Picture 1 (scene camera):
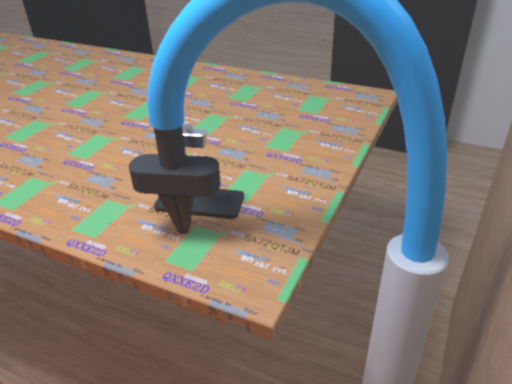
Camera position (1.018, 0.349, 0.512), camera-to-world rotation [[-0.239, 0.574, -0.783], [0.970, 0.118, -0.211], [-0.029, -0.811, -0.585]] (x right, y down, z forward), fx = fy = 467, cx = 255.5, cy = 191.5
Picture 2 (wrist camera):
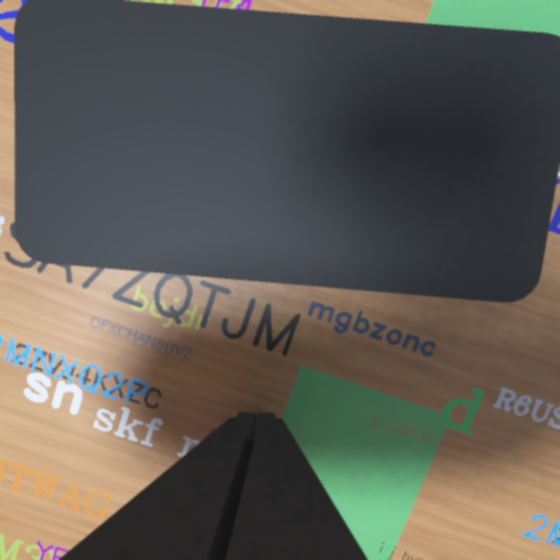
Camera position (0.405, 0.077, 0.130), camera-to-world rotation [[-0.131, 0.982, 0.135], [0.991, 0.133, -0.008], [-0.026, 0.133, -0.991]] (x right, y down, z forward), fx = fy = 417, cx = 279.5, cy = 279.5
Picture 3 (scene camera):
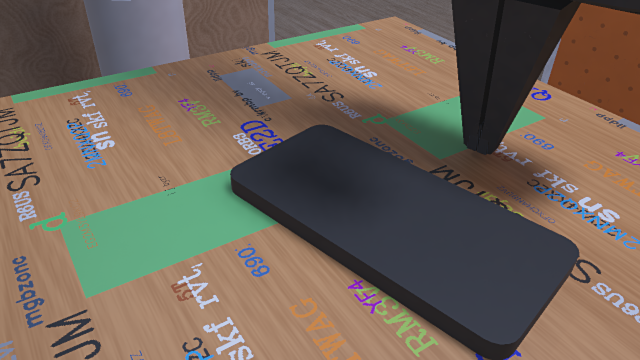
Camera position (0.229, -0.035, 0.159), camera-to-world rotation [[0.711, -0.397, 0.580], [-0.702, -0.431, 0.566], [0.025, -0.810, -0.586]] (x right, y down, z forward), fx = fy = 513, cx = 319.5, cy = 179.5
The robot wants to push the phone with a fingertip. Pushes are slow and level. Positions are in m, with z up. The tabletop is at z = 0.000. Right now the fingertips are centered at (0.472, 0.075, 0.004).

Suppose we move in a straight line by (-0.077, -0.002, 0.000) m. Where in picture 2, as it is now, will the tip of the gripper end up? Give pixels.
(280, 189)

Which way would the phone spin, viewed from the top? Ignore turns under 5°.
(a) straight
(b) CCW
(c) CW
a

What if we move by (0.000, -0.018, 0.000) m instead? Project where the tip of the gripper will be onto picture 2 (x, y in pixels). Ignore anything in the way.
(200, 422)
